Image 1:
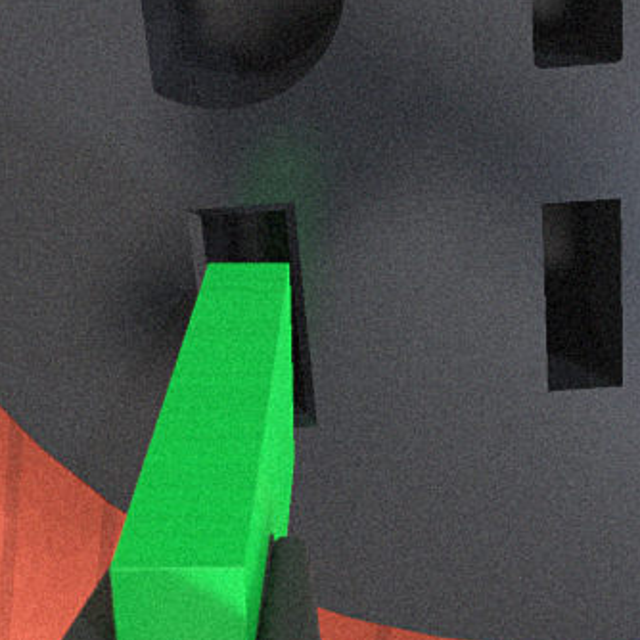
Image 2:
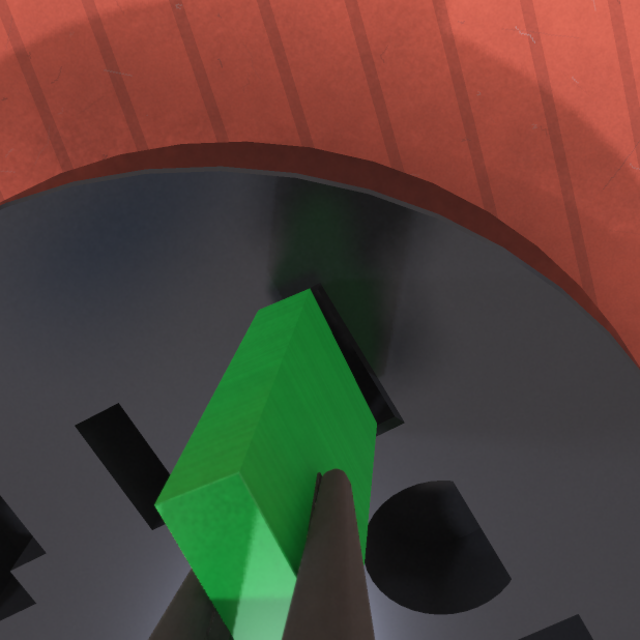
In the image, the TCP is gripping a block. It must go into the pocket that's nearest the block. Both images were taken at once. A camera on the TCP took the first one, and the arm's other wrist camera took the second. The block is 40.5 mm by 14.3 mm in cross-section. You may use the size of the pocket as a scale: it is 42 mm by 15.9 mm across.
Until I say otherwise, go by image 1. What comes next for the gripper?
Roll the block 5° counterclockwise, as seen from its rear end. Shift the block 1.6 mm left and 5.0 mm closer to the camera. Then push it straight in.
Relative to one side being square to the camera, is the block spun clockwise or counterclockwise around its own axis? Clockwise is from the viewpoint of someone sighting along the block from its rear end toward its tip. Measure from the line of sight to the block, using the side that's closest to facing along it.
Counterclockwise
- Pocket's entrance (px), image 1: (254, 321)
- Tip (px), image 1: (252, 364)
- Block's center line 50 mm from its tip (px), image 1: (222, 527)
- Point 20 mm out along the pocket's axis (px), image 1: (243, 367)
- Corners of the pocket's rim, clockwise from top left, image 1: (198, 219), (284, 213), (306, 417), (225, 423)
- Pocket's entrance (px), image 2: (331, 371)
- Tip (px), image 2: (318, 367)
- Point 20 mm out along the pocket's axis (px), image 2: (324, 407)
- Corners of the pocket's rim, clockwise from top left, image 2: (264, 319), (317, 292), (395, 420), (344, 444)
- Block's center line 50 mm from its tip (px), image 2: (290, 472)
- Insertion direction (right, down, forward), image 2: [0.00, -0.30, 0.95]
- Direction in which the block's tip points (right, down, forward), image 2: [0.02, -0.27, 0.96]
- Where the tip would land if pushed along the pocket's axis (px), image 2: (321, 355)
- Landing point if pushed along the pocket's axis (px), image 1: (256, 346)
